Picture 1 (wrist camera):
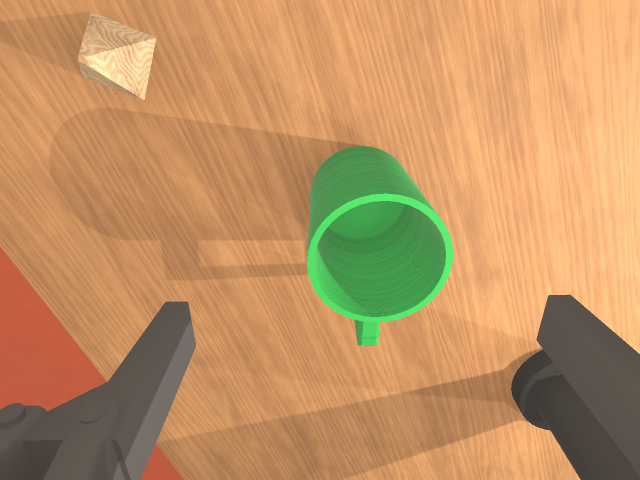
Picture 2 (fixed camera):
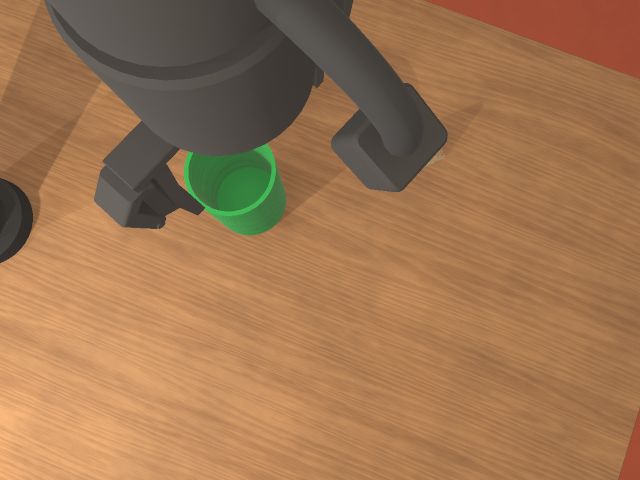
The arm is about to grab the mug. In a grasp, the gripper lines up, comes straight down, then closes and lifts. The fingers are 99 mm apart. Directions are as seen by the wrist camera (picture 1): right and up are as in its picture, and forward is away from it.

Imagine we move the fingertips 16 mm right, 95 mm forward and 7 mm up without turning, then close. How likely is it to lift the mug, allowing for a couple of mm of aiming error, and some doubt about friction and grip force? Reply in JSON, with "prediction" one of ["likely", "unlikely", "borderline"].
{"prediction": "likely"}
